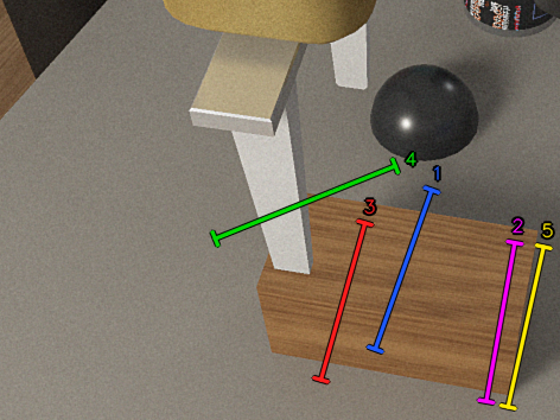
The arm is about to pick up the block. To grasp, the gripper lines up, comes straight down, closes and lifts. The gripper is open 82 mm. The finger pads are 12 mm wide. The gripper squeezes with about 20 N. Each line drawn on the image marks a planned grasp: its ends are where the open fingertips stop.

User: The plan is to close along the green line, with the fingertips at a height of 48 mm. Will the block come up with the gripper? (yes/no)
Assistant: no
